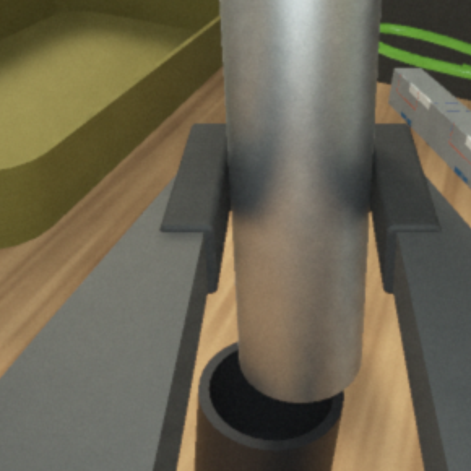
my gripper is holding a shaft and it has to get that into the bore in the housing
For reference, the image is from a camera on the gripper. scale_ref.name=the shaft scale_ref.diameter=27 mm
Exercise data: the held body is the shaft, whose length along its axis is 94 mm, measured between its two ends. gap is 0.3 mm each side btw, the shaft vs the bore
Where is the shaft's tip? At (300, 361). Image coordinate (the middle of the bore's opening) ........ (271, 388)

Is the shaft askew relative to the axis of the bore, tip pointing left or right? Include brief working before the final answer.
Tip at (300, 361)
50 mm back along its center line: (300, 163)
If it were straight, that would be at (327, 164)
The difference has a component of 26.9 px left
At about 5.3 px/mm, that's 26.9 / 5.3 = 5.1 mm
Its back end leans asin(5.1 / 50) = 6° that way, so its tip points right
=> Right
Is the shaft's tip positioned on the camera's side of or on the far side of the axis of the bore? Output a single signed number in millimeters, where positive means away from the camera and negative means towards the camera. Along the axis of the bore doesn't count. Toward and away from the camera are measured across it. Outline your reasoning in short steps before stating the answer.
Tip at (300, 361), bore at (271, 388)
Gap along the axis ≈ 5.7 mm
Pushed straight in, it lands at (297, 379)
Its miss has a component of 12.0 px away from the camera
Scale that way ≈ 3.42 px/mm
Offset = 12.0 / 3.42 = 3.5 mm
=> +3.5
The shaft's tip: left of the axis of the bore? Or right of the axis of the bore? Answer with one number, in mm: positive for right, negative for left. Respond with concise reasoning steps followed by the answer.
Tip at (300, 361), bore at (271, 388)
Gap along the axis ≈ 5.7 mm
Pushed straight in, it lands at (297, 379)
Its miss has a component of 24.9 px right
Scale that way ≈ 4.49 px/mm
Offset = 24.9 / 4.49 = 5.5 mm
=> +5.5
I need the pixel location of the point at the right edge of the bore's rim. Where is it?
(333, 396)
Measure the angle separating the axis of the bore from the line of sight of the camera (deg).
44
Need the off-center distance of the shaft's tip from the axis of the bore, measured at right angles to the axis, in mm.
6.6
